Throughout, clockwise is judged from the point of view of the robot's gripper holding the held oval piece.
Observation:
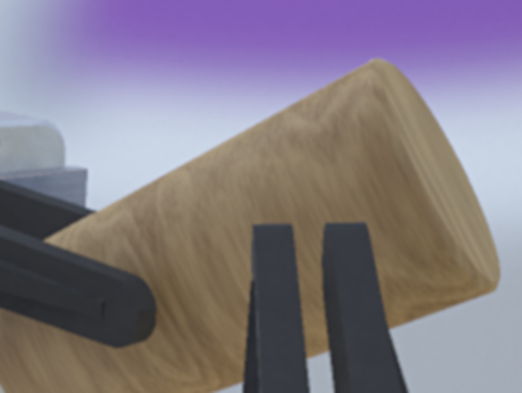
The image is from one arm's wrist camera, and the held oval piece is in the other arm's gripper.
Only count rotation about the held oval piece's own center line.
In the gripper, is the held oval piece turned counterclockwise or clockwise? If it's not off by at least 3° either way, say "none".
clockwise

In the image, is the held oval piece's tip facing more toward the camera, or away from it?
toward
